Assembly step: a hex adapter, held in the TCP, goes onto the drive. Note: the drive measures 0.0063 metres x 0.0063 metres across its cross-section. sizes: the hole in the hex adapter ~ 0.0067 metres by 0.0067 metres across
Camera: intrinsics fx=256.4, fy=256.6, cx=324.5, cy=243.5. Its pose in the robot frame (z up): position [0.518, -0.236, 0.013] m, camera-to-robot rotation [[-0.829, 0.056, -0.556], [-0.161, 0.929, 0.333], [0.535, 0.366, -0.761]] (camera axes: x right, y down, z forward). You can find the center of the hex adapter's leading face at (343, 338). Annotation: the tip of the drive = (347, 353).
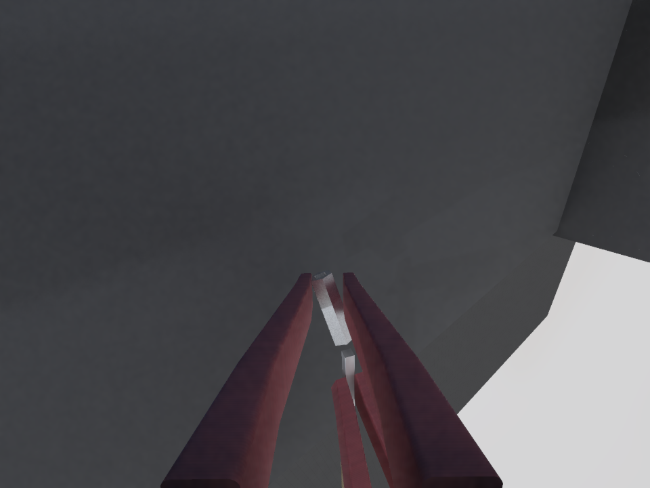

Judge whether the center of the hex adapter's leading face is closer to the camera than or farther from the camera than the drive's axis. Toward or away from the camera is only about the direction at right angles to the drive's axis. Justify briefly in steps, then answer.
Leading end at (343, 338), drive at (347, 353)
Gap along the axis ≈ 8.4 mm
Pushed straight on, it lands at (344, 349)
Its miss has a component of 3.7 px farther from the camera
Scale that way ≈ 1.15 px/mm
Offset = 3.7 / 1.15 = 3.2 mm
So: Farther

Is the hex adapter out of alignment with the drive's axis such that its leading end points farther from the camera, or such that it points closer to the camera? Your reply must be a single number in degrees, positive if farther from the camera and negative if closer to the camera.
-6

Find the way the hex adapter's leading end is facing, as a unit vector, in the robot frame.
[-0.33, 0.87, 0.37]

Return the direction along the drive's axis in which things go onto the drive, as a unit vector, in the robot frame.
[-0.17, 0.98, 0.11]

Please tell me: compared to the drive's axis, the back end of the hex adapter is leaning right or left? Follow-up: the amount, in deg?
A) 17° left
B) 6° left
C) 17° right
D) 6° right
A

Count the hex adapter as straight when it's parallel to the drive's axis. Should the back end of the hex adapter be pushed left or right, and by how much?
Right, 17°

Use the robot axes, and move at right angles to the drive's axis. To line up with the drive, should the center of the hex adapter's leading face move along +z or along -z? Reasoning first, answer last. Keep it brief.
Move right ≈ 2.4 mm, along [-0.79, -0.20, 0.58]
Move farther from the camera ≈ -3.2 mm, along [-0.59, -0.01, -0.81]
z: 2.4 × 0.58 + -3.2 × -0.81 = 4.0 mm
So: +z

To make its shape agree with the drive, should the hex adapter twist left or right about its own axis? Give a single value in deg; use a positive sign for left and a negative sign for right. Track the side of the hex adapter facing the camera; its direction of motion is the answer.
-5
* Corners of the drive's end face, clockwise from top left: (341, 350), (350, 348), (354, 355), (345, 357)
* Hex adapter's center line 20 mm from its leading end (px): (333, 310)
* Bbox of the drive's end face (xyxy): [341, 348, 354, 357]
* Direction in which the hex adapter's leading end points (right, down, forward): [0.33, 0.92, 0.20]
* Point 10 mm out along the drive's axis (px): (347, 340)
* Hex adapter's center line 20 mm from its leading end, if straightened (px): (343, 311)
